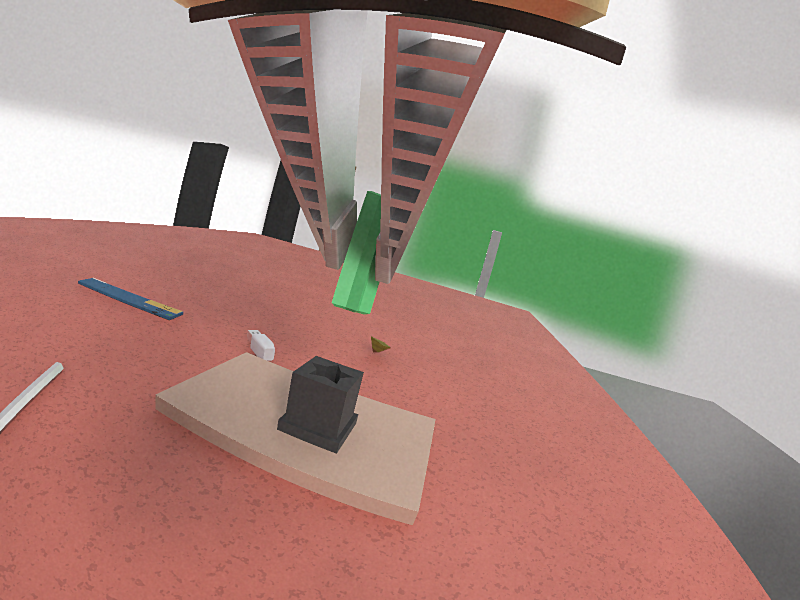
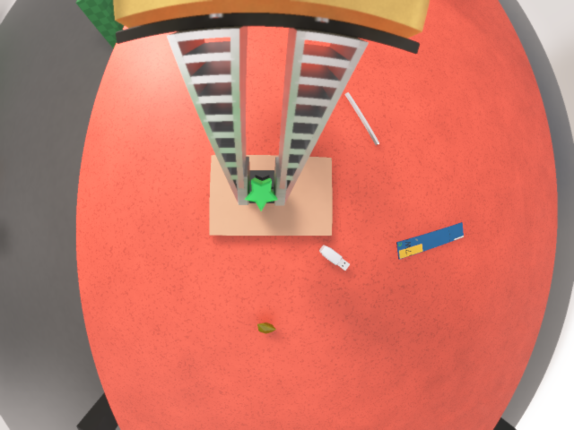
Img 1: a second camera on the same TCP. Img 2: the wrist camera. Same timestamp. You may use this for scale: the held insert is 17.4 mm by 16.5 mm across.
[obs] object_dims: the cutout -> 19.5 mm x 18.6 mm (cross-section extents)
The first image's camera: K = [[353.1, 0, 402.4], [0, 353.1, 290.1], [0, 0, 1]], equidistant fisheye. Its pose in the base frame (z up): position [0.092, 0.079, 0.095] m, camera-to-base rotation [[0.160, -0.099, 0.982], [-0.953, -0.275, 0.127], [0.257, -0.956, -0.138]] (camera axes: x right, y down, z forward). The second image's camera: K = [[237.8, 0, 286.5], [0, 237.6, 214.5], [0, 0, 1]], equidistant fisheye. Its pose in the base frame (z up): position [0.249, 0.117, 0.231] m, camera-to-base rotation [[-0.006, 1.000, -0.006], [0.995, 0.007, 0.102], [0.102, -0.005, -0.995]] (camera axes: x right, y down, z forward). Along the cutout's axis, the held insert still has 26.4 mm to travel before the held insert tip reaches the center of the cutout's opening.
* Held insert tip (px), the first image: (348, 309)
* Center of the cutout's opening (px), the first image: (330, 372)
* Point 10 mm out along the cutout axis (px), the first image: (334, 350)
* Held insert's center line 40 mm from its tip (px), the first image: (376, 217)
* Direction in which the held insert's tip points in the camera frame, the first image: [-0.29, 0.96, -0.04]
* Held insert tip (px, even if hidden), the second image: (262, 188)
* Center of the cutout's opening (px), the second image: (262, 184)
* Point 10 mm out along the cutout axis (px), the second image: (262, 182)
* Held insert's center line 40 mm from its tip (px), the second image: (261, 192)
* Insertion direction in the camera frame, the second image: [-0.10, 0.01, 0.99]
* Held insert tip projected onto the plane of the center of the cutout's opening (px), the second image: (262, 191)
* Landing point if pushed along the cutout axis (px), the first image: (334, 367)
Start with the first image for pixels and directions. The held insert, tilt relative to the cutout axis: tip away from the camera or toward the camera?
Toward
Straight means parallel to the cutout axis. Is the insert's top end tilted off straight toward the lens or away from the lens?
Away from the lens, 10 degrees.
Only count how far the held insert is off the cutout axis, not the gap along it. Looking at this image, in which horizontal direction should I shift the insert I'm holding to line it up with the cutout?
To the left.
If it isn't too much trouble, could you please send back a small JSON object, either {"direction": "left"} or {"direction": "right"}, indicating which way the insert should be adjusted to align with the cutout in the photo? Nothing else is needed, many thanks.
{"direction": "left"}
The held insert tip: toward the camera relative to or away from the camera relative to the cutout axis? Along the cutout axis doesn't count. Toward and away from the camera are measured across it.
Away
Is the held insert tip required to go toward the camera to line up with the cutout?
Yes
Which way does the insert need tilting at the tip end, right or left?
Right
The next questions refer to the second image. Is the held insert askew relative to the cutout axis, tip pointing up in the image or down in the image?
Up
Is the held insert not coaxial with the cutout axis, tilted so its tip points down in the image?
No
